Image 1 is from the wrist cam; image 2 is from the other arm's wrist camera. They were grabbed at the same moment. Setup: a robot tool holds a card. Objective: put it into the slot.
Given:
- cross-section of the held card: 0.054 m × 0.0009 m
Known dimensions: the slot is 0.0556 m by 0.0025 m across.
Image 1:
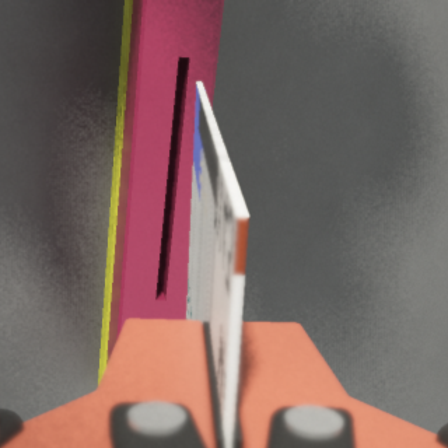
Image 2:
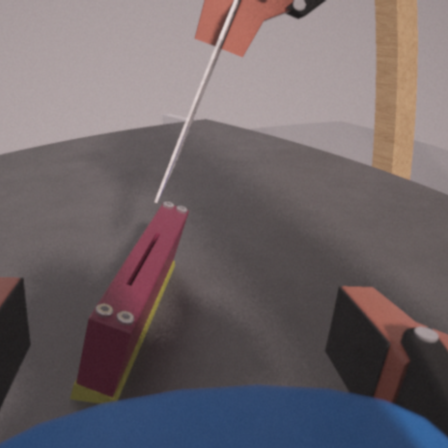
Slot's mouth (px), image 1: (171, 185)
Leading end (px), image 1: (192, 234)
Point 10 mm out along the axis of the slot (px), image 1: (176, 195)
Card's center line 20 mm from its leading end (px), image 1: (196, 269)
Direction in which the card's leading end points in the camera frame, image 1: [0.00, -0.40, 0.92]
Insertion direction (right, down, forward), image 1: [-0.08, -0.39, 0.92]
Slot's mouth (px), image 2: (145, 256)
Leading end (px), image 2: (166, 181)
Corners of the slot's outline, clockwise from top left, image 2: (156, 232), (160, 233), (131, 286), (126, 284)
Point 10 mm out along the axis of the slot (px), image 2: (150, 238)
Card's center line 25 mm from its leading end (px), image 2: (186, 130)
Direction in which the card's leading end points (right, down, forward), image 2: [-0.33, 0.77, 0.54]
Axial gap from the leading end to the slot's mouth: 39 mm
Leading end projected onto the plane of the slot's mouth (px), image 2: (145, 255)
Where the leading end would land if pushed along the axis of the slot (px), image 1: (171, 187)
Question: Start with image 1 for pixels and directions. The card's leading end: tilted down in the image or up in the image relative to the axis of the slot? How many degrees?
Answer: 1° up
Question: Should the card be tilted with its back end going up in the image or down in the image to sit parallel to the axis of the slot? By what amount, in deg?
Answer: 1° up
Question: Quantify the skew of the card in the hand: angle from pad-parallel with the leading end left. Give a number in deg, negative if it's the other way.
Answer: 0
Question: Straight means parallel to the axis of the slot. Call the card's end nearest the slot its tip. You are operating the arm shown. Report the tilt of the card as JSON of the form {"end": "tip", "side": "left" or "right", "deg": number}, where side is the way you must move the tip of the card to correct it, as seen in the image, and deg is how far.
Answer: {"end": "tip", "side": "left", "deg": 5}
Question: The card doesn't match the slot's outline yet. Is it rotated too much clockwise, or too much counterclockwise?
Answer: It's rotated too much counterclockwise.
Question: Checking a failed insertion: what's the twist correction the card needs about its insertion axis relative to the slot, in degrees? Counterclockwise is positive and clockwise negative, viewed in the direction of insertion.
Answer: -4°
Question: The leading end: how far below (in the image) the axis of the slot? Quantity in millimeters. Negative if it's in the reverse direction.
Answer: 0
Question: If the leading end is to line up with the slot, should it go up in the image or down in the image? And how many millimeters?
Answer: 0 mm
